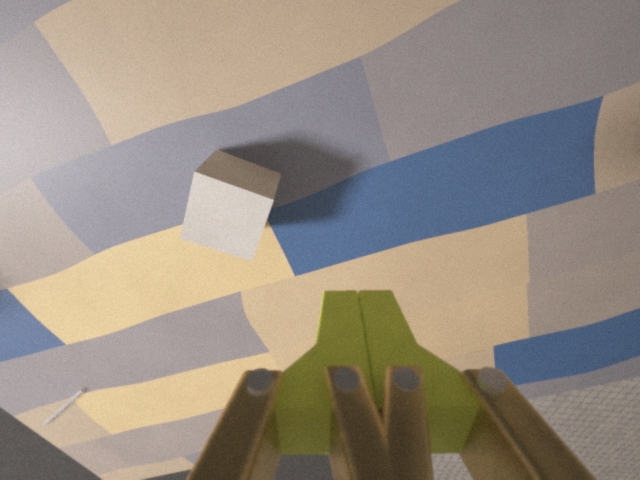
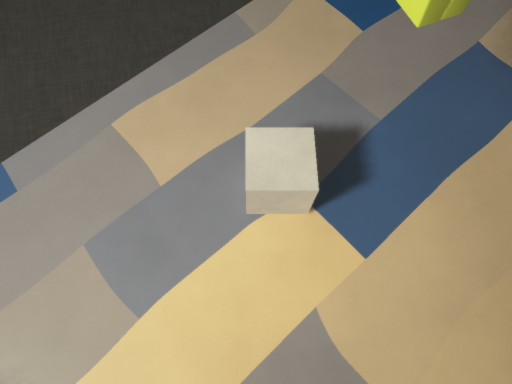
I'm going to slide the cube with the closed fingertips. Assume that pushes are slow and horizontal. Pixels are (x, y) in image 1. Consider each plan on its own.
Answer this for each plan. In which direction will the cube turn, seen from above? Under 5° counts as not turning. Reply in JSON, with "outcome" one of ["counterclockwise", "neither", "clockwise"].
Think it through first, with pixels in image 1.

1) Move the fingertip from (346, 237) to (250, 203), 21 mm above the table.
Center of mass: (233, 204)
Looking along the push, its line passes 5 mm right of the center of mass.
Pushing on the right turns it counterclockwise.
Answer: {"outcome": "counterclockwise"}

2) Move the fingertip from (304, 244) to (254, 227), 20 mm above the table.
Center of mass: (233, 204)
Looking along the push, its line passes 7 mm left of the center of mass.
Pushing on the left turns it clockwise.
Answer: {"outcome": "clockwise"}

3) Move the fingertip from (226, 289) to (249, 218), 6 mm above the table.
Center of mass: (233, 204)
Looking along the push, its line passes 9 mm right of the center of mass.
Pushing on the right turns it counterclockwise.
Answer: {"outcome": "counterclockwise"}

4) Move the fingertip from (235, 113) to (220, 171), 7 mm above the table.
Center of mass: (233, 204)
Looking along the push, its line passes 11 mm right of the center of mass.
Pushing on the right turns it counterclockwise.
Answer: {"outcome": "counterclockwise"}

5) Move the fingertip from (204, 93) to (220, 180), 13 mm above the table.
Center of mass: (233, 204)
Looking along the push, its line passes 5 mm right of the center of mass.
Pushing on the right turns it counterclockwise.
Answer: {"outcome": "counterclockwise"}

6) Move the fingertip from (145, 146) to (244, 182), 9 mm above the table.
Center of mass: (233, 204)
Looking along the push, its line passes 9 mm left of the center of mass.
Pushing on the left turns it clockwise.
Answer: {"outcome": "clockwise"}
